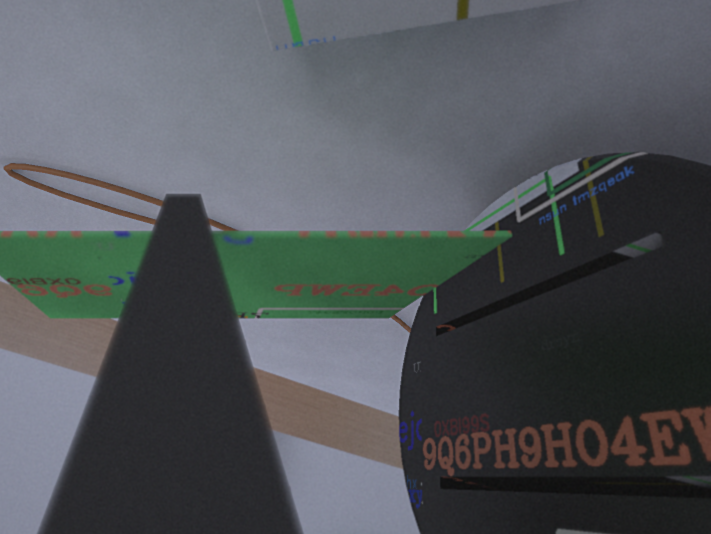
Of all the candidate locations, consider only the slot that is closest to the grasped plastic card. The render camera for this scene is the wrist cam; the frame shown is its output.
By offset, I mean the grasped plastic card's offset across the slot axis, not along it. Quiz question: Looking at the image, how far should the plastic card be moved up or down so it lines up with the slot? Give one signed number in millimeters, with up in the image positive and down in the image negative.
+2.6 mm
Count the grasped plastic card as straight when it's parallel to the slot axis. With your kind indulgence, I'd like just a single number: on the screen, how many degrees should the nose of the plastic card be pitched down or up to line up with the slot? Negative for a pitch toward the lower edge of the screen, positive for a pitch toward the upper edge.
-16°
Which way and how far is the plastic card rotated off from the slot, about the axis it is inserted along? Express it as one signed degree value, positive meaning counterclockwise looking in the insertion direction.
-4°
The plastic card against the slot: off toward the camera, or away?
away
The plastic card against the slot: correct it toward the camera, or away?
toward the camera
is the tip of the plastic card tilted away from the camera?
no
